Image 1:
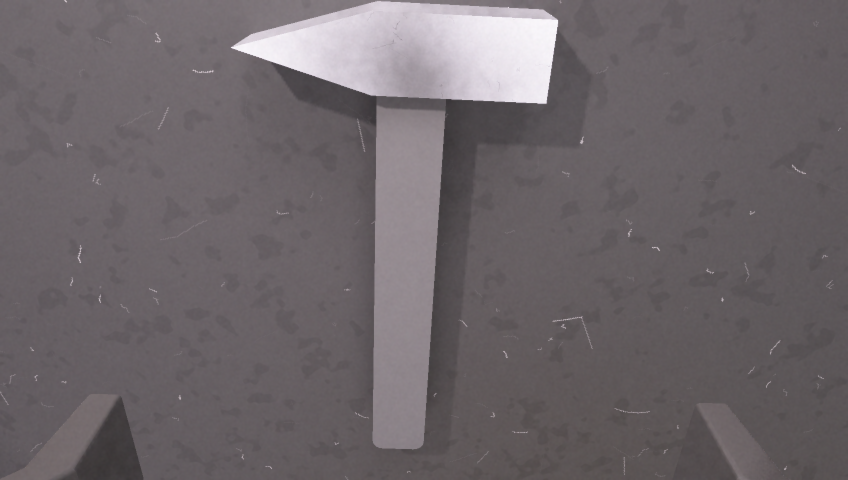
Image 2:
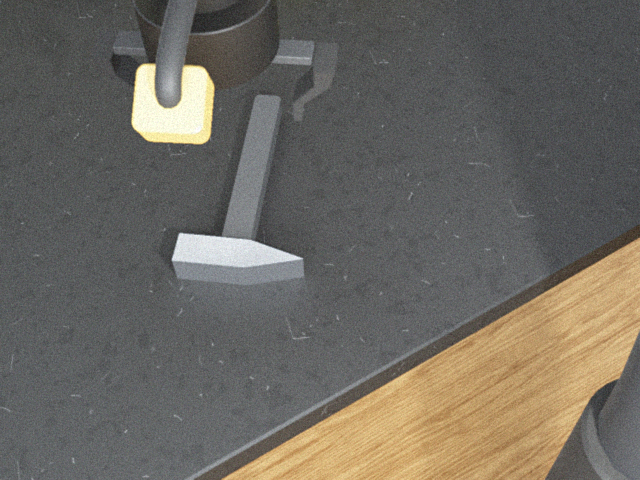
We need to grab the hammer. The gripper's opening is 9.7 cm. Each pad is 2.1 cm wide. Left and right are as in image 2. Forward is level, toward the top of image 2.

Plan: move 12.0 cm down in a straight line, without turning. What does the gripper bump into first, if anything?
Nothing
